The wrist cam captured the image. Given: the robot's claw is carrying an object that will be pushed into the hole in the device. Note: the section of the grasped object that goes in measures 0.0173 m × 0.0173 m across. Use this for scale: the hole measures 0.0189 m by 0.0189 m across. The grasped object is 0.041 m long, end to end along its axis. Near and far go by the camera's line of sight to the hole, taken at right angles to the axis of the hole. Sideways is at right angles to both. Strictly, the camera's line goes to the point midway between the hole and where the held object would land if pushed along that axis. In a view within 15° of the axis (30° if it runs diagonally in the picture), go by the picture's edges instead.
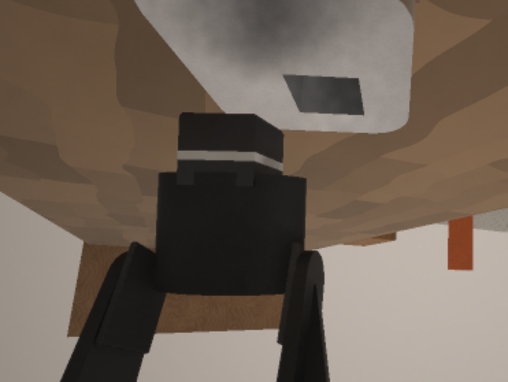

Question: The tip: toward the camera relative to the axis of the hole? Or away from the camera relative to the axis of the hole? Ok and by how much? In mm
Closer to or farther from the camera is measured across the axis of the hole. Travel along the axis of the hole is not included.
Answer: 0.0 mm
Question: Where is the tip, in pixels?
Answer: (236, 122)
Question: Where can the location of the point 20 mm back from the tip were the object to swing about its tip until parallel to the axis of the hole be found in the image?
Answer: (224, 200)
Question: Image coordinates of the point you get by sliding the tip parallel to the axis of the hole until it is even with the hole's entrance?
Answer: (242, 78)
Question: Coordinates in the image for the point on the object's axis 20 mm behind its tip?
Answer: (233, 203)
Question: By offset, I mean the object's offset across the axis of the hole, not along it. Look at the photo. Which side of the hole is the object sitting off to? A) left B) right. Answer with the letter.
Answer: A
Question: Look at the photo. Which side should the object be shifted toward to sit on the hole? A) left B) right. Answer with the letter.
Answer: B
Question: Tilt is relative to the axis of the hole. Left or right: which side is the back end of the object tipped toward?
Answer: Right
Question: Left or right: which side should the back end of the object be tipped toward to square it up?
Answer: Left
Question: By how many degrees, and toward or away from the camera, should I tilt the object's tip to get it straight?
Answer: 13 degrees, away from the camera.
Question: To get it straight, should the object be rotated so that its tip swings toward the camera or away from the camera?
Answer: Away from the camera
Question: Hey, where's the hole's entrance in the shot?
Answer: (327, 96)
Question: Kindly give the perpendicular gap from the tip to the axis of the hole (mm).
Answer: 21.1
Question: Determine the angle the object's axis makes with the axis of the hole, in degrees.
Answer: 14
